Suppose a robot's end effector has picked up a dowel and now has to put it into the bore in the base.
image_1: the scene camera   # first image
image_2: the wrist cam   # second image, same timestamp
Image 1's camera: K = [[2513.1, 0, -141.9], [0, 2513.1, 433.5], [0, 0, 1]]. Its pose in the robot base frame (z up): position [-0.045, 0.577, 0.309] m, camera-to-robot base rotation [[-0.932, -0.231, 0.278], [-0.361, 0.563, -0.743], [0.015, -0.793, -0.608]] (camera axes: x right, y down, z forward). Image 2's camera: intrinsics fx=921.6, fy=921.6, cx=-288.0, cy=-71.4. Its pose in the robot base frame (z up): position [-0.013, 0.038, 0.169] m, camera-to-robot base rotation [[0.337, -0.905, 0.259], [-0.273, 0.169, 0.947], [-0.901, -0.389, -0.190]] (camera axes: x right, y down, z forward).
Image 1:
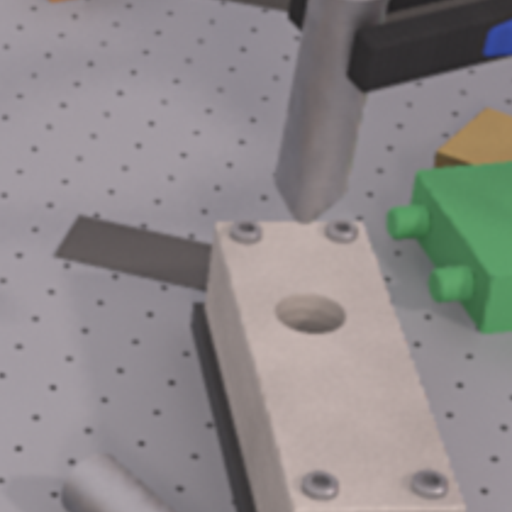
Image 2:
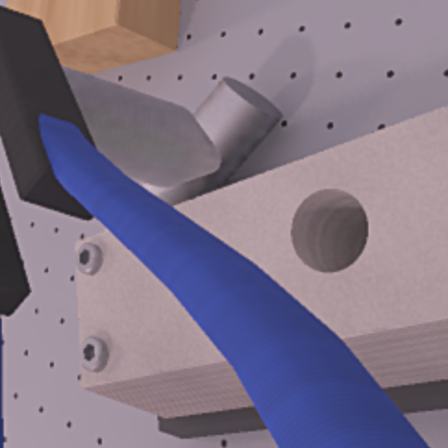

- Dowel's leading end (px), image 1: (303, 217)
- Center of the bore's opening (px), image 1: (310, 313)
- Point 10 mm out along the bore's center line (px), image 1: (316, 271)
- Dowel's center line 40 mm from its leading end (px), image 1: (339, 42)
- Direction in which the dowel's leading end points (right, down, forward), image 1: [-0.04, 0.73, 0.68]
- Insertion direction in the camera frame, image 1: [-0.02, 0.79, 0.61]
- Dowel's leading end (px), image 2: (212, 160)
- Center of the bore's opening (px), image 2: (328, 229)
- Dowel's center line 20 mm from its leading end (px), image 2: (104, 124)
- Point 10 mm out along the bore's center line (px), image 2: (281, 210)
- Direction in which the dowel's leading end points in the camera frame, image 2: [0.94, 0.32, 0.13]
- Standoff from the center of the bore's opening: 22.8 mm
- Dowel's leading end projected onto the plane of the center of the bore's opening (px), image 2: (319, 206)
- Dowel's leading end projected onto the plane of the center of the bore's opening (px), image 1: (289, 315)
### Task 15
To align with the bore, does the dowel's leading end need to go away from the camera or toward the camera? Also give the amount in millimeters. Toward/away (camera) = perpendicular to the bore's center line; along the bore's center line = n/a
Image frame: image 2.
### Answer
Toward, 3.1 mm
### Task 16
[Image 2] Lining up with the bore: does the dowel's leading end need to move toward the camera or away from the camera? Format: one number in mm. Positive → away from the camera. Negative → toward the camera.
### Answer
-3.1
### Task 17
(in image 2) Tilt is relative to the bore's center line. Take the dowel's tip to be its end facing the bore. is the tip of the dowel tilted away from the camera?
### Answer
no
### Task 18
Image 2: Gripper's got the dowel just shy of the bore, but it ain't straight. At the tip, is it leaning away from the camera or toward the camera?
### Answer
Toward
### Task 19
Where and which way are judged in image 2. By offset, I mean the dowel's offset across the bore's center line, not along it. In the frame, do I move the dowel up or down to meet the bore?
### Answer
down
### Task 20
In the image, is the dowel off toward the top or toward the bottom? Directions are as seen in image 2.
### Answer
Top
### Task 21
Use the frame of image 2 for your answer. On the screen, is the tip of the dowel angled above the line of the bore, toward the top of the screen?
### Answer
Yes
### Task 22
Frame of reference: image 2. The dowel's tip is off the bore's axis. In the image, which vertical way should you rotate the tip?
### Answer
Down
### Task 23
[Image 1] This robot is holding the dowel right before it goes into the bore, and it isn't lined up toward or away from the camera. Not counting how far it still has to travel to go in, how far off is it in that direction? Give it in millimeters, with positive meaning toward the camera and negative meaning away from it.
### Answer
+1.7 mm
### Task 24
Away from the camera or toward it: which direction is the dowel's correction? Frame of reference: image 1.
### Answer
Away from the camera.
